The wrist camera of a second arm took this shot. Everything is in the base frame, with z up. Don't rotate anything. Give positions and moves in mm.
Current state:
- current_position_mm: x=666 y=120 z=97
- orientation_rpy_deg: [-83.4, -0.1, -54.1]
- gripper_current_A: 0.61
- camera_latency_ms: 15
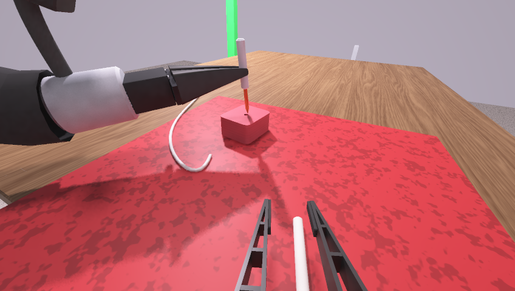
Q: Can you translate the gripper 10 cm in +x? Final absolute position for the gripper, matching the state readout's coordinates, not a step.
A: x=766 y=120 z=97
